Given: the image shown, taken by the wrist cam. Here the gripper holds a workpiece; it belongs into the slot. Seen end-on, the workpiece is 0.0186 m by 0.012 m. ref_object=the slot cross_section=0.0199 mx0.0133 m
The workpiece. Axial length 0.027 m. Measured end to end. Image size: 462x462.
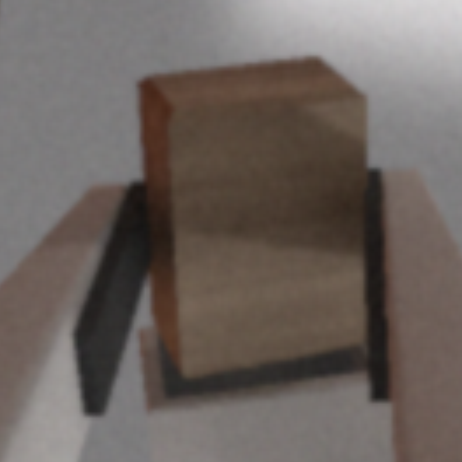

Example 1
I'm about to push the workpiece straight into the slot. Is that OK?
Not yet. Swing the workpiece's back end 3° left, pivoting on its leading end. Twist it 10° clockwise, as seen from its back end. Then slide it straight in.

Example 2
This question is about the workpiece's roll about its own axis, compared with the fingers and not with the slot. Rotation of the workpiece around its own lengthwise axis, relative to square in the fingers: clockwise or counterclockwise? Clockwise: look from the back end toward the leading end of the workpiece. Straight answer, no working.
Counterclockwise

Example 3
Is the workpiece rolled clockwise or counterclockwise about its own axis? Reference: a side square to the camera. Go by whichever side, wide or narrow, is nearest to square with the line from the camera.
Counterclockwise
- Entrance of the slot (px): (261,350)
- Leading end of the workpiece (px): (258,338)
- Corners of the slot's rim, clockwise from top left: (156,331), (348,306), (372,370), (164,399)
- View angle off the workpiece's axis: 62°
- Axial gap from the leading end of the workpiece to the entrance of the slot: 1 mm
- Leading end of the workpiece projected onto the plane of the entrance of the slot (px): (259,349)
